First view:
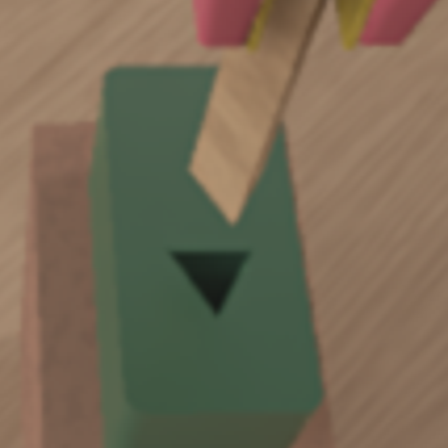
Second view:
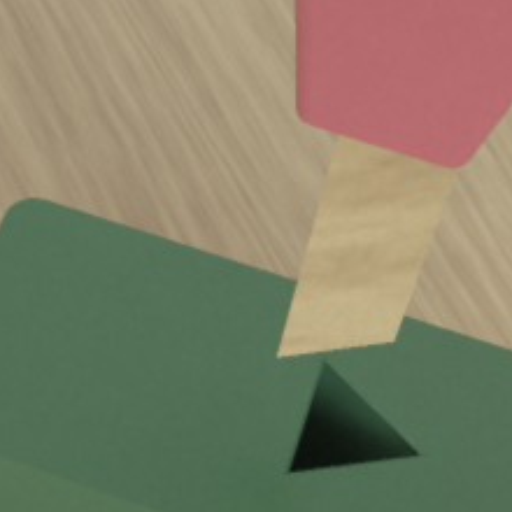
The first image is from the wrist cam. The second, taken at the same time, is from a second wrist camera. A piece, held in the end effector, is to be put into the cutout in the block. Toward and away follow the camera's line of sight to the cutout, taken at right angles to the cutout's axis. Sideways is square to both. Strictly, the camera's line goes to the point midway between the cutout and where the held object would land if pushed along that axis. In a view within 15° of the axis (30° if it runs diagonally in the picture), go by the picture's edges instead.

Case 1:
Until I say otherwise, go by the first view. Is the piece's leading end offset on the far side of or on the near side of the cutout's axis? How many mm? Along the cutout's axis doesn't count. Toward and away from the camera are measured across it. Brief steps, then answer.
The first view: tip at (228, 187), cutout at (212, 271)
The second view: tip at (326, 319), cutout at (344, 427)
Let g be the gap along the axis, d the offset away from the first view's camera, and s the offset to the right in the first view
s ≈ -1.6 mm
In the first view it looks 11.0 mm out along the axis: 0.46 g + 0.89 d + 0.01 s = 11.0
In the second view it looks -4.3 mm across the axis (right is positive): -0.94 d + 0.34 s = -4.3
Solving: g = 16.2 mm, d = 4.0 mm
=> Far side, 4.0 mm
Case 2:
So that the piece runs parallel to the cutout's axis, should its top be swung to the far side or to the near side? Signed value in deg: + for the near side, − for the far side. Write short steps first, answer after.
If it were straight, the piece would be seen about 31° from end-on
It's seen about 32° from end-on
Its top leans 32 - 31 = 1° to the far side, so its tip points to the near side
=> +1
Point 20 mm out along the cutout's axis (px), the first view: (237, 202)
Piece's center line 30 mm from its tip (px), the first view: (276, 50)
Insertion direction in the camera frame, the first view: [0.02, 0.52, 0.85]
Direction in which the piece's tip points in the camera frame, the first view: [0.01, 0.53, 0.85]
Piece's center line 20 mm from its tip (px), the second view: (370, 180)
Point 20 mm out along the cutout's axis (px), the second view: (388, 313)
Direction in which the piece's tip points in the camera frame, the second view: [0.03, 0.53, 0.85]
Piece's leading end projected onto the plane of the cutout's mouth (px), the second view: (296, 411)
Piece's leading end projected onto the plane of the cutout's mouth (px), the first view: (209, 244)
